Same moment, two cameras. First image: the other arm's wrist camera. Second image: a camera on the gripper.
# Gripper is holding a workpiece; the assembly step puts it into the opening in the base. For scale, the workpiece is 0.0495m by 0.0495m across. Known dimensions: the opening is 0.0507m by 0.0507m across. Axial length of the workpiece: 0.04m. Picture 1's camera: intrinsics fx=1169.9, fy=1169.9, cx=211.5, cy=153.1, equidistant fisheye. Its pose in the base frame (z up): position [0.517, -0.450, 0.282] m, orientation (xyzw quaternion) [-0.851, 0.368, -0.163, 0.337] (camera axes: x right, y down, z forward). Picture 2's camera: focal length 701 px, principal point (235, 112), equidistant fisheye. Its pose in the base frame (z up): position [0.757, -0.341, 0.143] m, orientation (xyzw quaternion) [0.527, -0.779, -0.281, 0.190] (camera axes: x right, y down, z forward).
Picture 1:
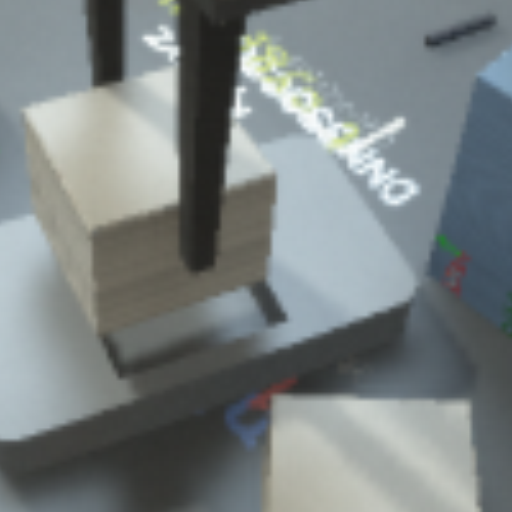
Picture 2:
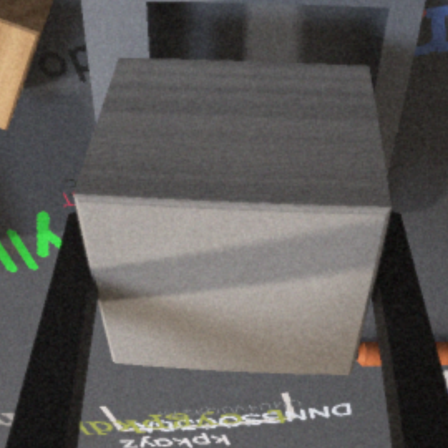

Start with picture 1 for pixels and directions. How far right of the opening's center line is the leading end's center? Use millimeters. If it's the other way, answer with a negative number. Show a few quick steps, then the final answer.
Leading end at (147, 247), opening at (170, 281)
Gap along the axis ≈ 12.7 mm
Pushed straight in, it lands at (147, 275)
Its miss has a component of 22.4 px left
Scale that way ≈ 3.52 px/mm
Offset = 22.4 / 3.52 = 6.4 mm
Answer: -6.4
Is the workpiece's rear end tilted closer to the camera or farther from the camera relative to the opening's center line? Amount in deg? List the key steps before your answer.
Leading end at (147, 247)
30 mm back along its center line: (146, 167)
If it were straight, that would be at (145, 173)
The difference has a component of 5.5 px farther from the camera
At about 2.83 px/mm, that's 5.5 / 2.83 = 1.9 mm
Its rear end leans asin(1.9 / 30) = 4° that way, so its leading end points closer to the camera
Answer: 4° farther
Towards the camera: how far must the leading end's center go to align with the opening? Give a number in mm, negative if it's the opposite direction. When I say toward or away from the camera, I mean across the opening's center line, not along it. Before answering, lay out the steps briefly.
Picture 1: leading end at (147, 247), opening at (170, 281)
Picture 2: leading end at (242, 153), opening at (263, 99)
Let g be the gap along the axis, d the offset away from picture 1's camera, and s the offset to the right in picture 1
s ≈ -6.4 mm
In picture 1 it looks 9.6 mm out along the axis: 0.61 g + 0.79 d + 0.01 s = 9.6
In picture 2 it looks 11.5 mm out along the axis: 0.63 g - 0.35 d - 0.7 s = 11.5
Solving: g = 12.6 mm, d = 2.5 mm
Answer: 2.5
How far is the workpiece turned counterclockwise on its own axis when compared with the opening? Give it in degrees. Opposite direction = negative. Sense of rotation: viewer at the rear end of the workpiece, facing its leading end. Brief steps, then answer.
Across its leading end, its midline runs from (66, 272) to (224, 222)
Matched to the opening, that would run from (65, 271) to (225, 223)
So it's rolled about 1° counterclockwise
Answer: 1
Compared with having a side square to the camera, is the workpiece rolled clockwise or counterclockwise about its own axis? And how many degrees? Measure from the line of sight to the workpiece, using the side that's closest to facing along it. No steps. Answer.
23° counterclockwise
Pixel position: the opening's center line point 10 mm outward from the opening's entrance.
(170, 259)
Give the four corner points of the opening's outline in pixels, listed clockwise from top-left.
(56, 244), (215, 194), (289, 320), (119, 379)
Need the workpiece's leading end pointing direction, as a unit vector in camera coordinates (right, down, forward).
[-0.03, 0.74, 0.67]
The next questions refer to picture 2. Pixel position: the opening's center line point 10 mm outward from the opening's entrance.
(264, 128)
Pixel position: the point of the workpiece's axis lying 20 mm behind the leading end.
(237, 220)
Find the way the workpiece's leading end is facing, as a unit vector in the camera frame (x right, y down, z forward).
[0.06, -0.62, 0.79]
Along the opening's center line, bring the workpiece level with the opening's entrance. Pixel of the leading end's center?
(242, 116)
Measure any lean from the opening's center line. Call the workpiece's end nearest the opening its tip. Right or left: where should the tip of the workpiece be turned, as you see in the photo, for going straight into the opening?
left
